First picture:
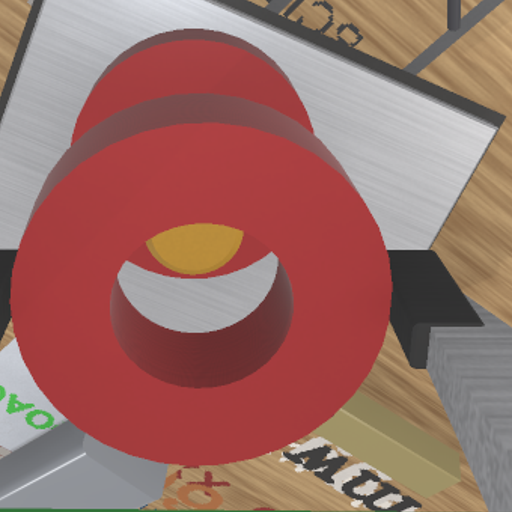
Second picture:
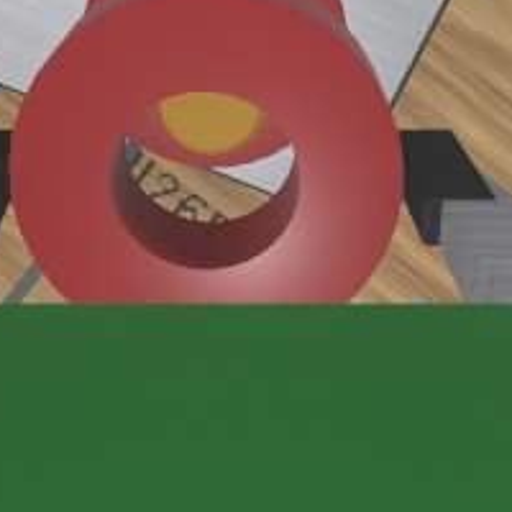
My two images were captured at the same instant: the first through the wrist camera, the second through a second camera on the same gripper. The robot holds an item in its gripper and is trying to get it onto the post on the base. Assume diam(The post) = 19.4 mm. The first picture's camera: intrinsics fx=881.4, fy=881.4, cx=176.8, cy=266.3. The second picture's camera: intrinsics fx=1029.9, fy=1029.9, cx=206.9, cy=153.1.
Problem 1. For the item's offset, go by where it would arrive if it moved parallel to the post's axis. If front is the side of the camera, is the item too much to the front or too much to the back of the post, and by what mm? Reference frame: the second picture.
Too much to the back, 0.7 mm.
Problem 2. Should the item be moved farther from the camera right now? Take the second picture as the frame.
No
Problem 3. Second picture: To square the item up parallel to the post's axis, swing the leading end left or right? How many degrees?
left, 2°
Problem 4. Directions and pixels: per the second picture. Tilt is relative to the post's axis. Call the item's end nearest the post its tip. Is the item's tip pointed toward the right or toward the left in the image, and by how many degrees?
Toward the right, 2°
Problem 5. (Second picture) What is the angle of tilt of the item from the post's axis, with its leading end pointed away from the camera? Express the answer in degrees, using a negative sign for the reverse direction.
1
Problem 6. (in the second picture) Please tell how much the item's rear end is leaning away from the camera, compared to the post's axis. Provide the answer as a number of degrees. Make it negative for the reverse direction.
-1
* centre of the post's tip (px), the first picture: (193, 230)
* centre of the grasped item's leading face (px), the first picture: (196, 260)
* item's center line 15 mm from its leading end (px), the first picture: (200, 298)
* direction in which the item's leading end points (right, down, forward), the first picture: [-0.02, -0.41, 0.91]
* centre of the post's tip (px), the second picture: (213, 107)
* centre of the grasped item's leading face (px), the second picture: (209, 142)
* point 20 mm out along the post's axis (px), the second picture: (213, 146)
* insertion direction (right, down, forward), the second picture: [0.01, -0.35, 0.94]
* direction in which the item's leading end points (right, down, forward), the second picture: [0.05, -0.33, 0.94]
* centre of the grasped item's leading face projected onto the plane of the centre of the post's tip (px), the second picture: (210, 111)
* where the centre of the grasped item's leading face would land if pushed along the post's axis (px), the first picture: (196, 227)
